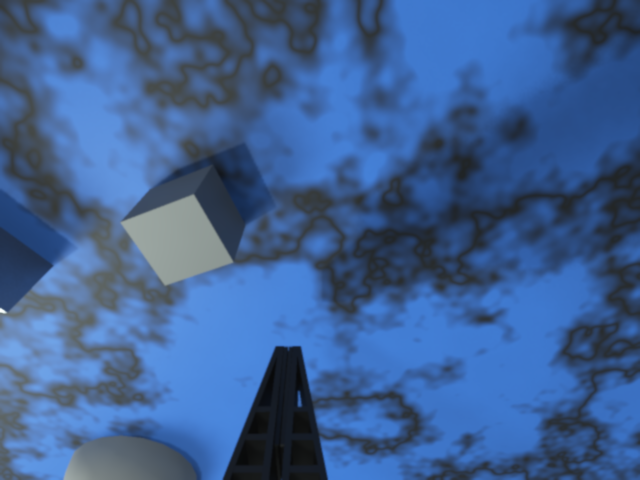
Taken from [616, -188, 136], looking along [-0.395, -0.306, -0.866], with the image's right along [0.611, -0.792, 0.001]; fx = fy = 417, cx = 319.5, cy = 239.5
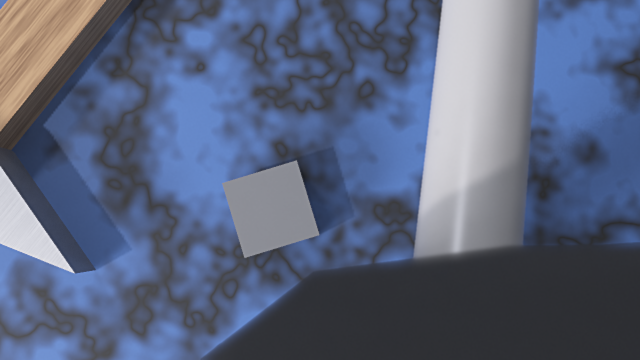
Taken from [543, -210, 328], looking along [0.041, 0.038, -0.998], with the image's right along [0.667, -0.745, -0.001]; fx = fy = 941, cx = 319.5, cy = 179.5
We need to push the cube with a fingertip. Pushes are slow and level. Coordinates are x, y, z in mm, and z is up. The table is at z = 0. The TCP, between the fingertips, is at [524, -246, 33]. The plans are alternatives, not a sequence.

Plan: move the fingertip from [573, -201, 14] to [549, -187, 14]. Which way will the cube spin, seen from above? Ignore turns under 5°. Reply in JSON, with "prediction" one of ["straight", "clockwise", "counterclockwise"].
{"prediction": "counterclockwise"}

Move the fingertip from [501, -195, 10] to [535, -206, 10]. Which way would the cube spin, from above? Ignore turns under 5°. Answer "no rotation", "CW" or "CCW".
CCW
